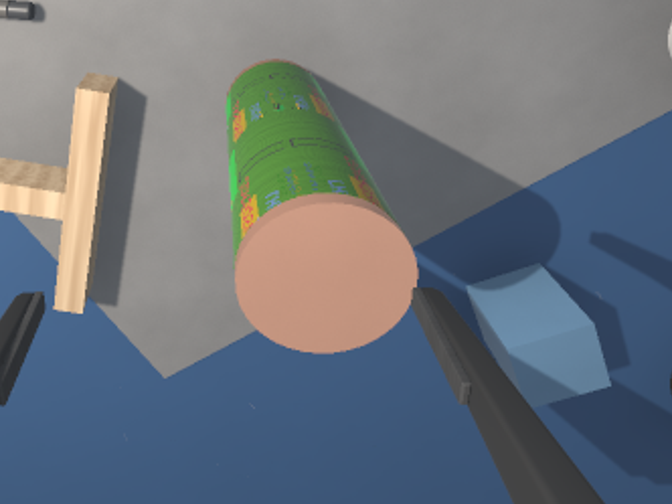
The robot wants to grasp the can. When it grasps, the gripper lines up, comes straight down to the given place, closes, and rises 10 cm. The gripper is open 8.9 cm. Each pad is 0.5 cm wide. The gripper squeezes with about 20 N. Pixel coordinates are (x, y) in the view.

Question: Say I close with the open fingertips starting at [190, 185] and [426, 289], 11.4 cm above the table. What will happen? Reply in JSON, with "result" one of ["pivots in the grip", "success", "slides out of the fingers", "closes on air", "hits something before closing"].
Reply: {"result": "success"}
